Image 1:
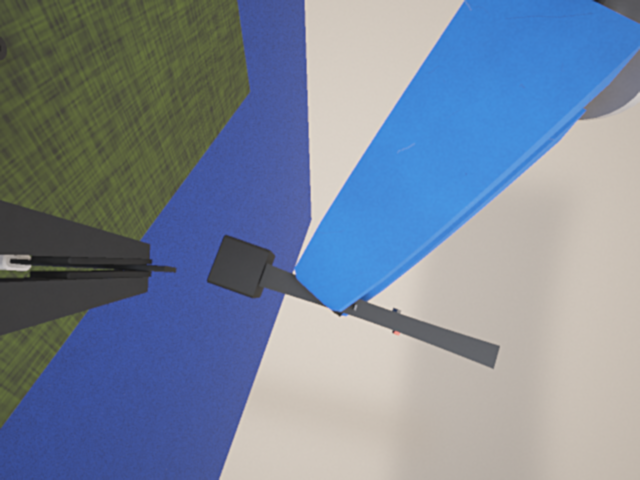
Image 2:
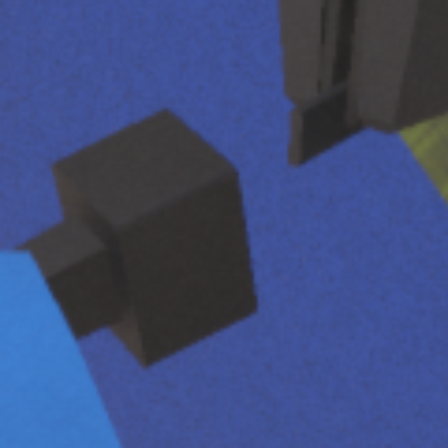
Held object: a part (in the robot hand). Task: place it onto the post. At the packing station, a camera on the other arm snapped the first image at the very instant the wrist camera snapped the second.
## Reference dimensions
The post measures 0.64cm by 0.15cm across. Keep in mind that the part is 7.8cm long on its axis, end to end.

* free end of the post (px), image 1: (170, 269)
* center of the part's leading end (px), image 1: (222, 260)
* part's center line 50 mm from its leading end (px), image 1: (393, 320)
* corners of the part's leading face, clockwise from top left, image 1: (224, 233), (236, 242), (220, 283), (205, 282)
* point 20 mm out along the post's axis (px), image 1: (238, 272)
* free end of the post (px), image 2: (294, 138)
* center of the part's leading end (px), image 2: (213, 210)
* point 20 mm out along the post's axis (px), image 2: (152, 218)
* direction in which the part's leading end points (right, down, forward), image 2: [0.89, -0.45, 0.09]
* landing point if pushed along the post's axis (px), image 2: (319, 149)
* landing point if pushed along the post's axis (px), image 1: (172, 258)
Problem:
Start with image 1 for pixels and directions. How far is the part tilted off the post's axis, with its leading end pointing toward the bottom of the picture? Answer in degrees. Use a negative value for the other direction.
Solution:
-17
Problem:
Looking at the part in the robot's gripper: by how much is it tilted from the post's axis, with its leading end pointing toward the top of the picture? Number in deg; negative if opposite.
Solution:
17
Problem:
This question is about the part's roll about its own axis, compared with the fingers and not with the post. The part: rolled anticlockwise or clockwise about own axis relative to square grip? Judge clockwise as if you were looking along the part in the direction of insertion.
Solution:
anticlockwise
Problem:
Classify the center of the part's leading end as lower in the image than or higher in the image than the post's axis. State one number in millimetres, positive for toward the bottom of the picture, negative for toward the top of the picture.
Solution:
-3
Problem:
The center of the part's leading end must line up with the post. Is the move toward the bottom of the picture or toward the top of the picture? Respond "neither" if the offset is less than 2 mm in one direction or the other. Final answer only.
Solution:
down
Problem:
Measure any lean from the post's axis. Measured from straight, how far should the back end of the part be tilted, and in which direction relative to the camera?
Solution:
10°, toward the camera
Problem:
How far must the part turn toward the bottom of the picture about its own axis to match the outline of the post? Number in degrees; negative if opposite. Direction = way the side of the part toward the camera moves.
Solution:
0
